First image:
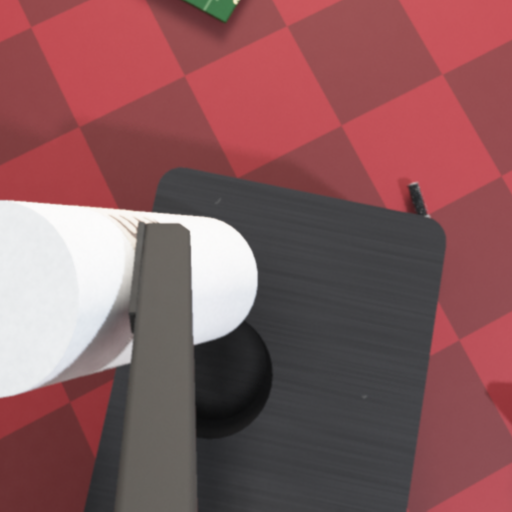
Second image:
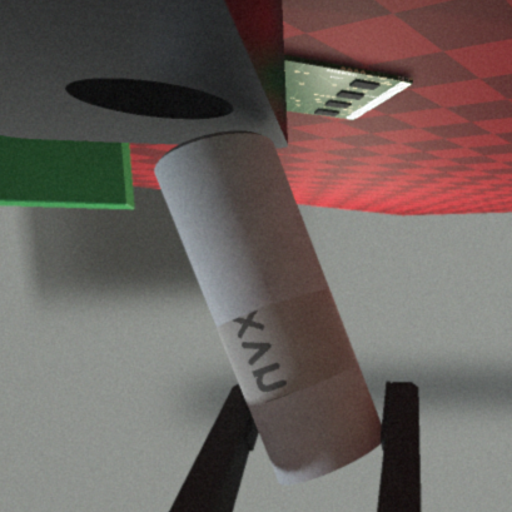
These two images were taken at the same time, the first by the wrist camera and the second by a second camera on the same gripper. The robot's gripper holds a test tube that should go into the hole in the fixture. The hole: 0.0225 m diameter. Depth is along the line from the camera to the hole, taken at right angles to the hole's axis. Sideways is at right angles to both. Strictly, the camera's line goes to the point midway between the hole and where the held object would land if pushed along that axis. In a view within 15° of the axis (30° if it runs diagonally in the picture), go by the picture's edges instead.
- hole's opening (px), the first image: (211, 373)
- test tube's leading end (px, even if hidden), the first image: (201, 278)
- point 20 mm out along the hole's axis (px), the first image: (208, 382)
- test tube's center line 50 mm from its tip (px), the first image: (51, 292)
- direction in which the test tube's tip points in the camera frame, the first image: [0.33, 0.13, 0.93]
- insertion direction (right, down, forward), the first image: [-0.01, 0.22, 0.98]
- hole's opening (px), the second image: (155, 101)
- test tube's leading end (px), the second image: (215, 154)
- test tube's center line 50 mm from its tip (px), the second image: (311, 401)
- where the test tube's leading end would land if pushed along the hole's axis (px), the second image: (213, 126)
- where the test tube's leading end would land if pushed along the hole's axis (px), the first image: (202, 279)
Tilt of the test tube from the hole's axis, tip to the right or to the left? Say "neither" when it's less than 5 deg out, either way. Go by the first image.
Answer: right
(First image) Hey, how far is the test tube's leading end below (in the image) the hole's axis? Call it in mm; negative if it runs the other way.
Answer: -16.9
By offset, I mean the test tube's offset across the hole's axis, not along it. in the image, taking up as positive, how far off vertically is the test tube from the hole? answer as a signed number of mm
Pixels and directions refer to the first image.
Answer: +16.9 mm
